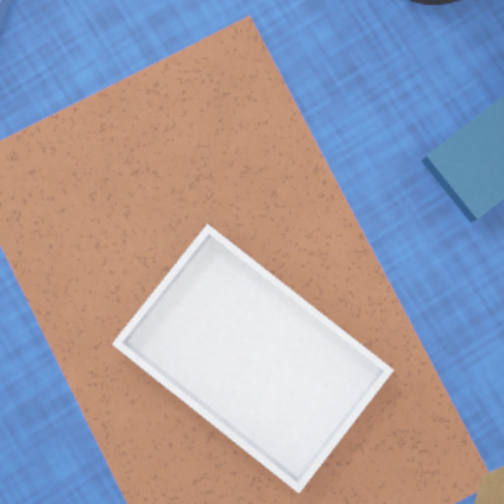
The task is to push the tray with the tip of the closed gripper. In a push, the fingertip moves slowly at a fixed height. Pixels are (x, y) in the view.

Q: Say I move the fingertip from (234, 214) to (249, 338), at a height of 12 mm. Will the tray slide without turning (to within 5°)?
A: No
